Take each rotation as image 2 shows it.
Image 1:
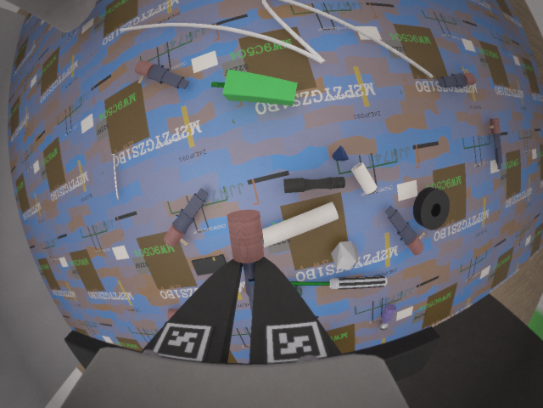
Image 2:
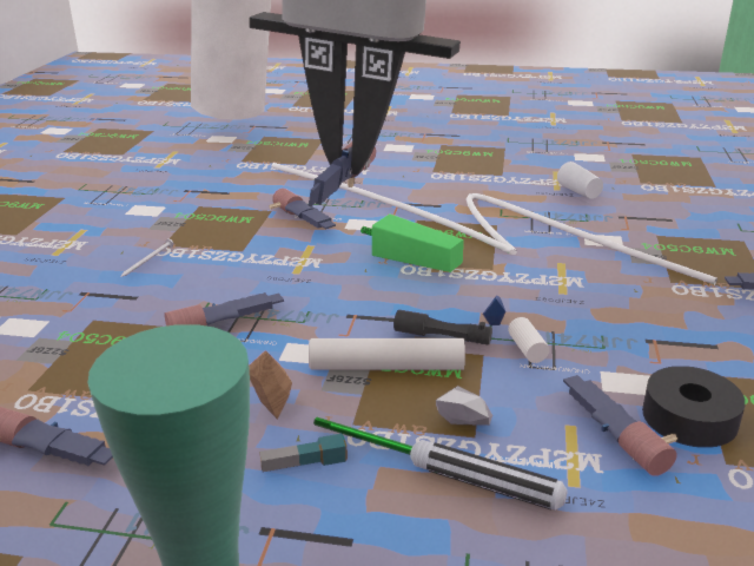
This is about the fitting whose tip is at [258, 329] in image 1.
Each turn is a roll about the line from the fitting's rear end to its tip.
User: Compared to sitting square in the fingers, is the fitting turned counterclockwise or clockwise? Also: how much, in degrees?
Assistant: Clockwise, 8 deg

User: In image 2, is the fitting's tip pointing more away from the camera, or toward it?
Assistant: Toward
